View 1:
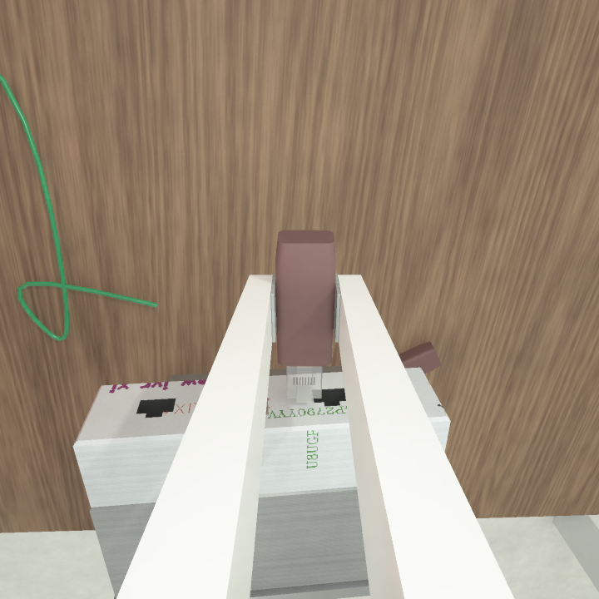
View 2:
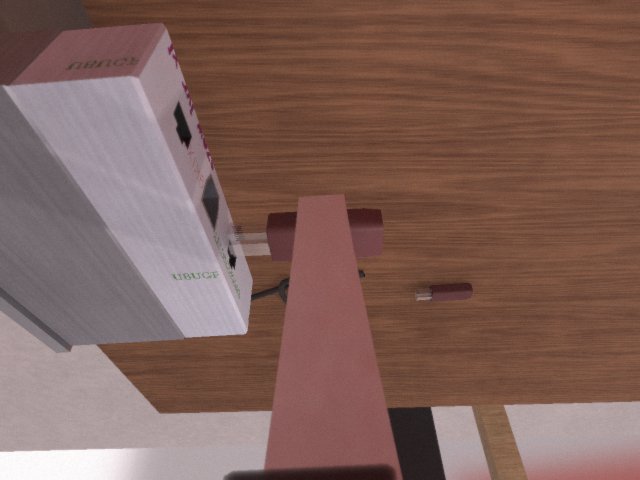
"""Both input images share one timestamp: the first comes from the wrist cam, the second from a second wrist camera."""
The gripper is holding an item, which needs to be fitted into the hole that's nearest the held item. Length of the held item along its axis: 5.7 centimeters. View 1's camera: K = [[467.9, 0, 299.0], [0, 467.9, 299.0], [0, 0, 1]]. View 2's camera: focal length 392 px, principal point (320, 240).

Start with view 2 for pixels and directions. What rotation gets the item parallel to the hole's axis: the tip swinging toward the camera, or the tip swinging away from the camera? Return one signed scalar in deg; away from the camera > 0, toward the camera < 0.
-1
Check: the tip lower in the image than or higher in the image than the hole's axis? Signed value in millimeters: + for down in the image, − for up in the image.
-6
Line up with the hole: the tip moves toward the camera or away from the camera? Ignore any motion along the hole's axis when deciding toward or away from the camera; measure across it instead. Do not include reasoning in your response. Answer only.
away
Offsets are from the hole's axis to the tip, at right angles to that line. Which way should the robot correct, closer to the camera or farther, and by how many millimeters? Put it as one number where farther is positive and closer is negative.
+7 mm
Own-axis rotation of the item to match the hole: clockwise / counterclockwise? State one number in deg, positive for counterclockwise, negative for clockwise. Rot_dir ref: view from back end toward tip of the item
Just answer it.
5
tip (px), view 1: (304, 392)
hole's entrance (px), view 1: (330, 395)
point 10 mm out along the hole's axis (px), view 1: (330, 371)
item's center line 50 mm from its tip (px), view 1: (305, 257)
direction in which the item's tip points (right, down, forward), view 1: [0.00, 0.88, 0.47]
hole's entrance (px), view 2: (232, 254)
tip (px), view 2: (231, 239)
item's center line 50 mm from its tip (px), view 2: (363, 233)
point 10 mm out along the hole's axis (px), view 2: (257, 253)
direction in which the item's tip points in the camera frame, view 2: [-1.00, 0.05, 0.04]
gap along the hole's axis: 2 mm
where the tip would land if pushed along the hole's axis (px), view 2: (226, 240)
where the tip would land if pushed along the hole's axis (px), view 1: (304, 397)
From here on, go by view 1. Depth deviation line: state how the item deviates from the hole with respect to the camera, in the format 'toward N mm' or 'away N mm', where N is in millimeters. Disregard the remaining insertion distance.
toward 1 mm
